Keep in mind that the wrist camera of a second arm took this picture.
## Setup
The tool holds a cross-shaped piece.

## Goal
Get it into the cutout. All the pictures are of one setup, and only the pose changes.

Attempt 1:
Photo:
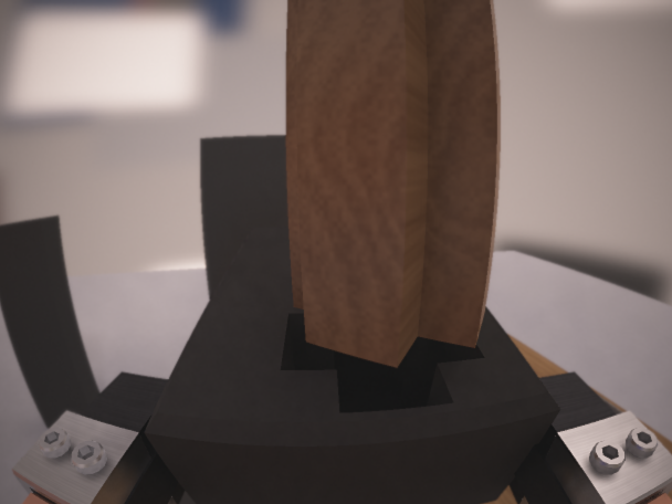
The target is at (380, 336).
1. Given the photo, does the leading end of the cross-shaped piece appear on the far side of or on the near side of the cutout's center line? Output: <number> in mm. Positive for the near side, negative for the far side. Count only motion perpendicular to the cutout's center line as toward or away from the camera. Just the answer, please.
-1.5
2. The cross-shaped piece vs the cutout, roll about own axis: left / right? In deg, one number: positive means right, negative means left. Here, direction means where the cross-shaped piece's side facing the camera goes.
-32.1
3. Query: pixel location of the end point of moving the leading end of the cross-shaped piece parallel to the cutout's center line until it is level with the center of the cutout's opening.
(388, 331)

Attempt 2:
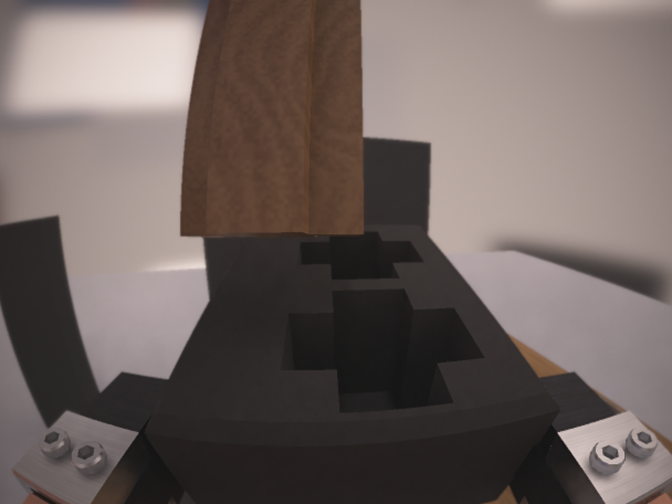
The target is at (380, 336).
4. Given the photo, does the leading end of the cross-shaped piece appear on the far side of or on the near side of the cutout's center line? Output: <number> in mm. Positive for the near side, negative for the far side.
-10.0
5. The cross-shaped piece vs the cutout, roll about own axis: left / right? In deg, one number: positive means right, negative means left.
-2.1
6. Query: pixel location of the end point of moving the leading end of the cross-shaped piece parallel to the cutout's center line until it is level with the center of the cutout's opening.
(280, 306)

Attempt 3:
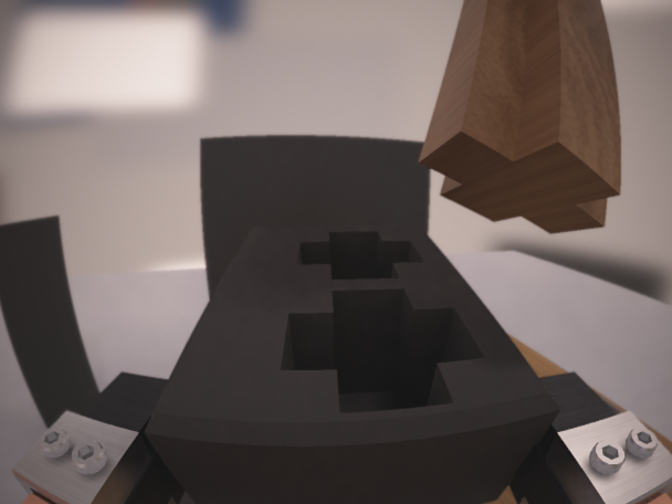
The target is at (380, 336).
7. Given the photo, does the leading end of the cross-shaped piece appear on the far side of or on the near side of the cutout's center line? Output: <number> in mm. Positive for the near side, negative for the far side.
-7.9
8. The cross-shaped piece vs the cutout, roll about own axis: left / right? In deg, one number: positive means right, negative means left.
2.8
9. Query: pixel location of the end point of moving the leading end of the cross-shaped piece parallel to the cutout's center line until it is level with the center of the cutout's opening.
(488, 328)

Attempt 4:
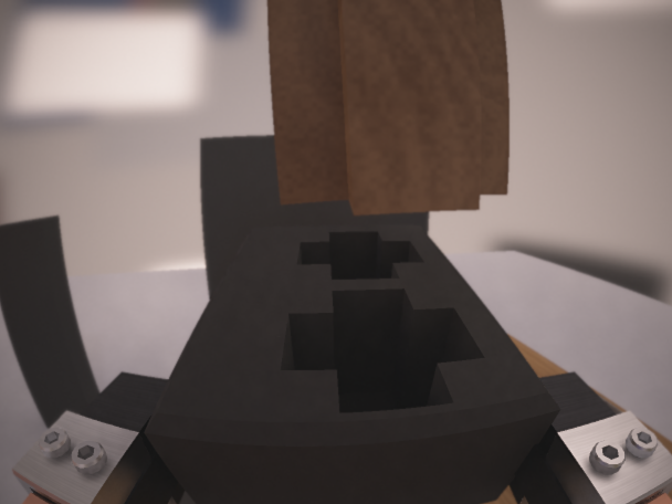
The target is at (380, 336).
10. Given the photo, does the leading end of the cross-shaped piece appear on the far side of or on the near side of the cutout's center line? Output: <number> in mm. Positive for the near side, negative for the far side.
-2.1
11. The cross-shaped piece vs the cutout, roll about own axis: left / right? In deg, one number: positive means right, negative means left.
-0.8
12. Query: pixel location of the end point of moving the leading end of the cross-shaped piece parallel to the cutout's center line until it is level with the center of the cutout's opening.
(382, 328)
